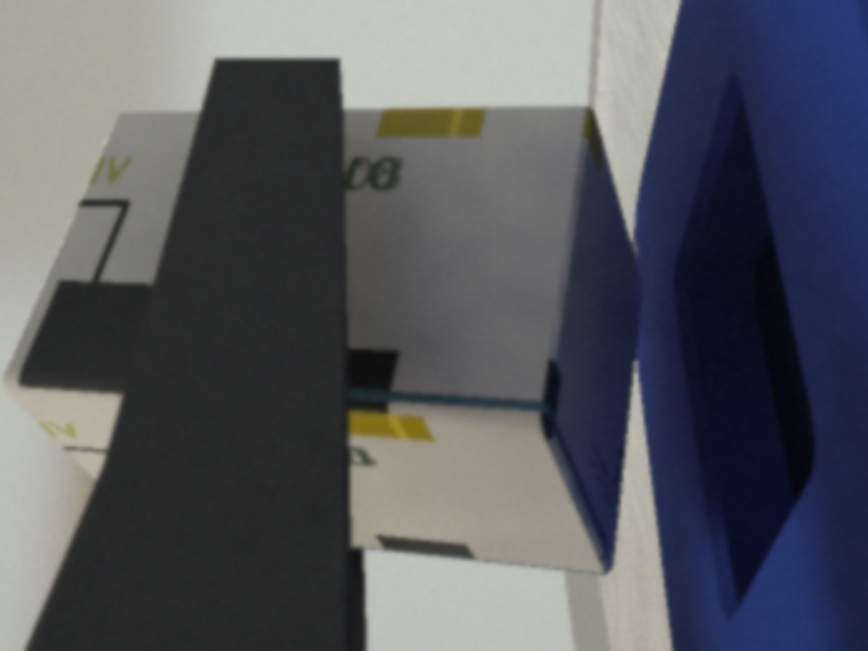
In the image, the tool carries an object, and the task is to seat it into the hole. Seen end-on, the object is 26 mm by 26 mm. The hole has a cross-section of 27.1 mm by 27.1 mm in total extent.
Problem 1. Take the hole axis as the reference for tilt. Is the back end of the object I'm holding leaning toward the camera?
No.

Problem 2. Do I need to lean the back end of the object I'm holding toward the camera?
Yes.

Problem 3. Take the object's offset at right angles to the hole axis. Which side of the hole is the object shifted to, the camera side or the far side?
The far side, 6.8 mm.

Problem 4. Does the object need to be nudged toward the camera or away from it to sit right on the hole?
Toward it

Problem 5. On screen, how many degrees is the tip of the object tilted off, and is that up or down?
3°, down

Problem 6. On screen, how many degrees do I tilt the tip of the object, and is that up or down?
3°, up

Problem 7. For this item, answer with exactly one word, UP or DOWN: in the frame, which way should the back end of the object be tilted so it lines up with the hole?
DOWN
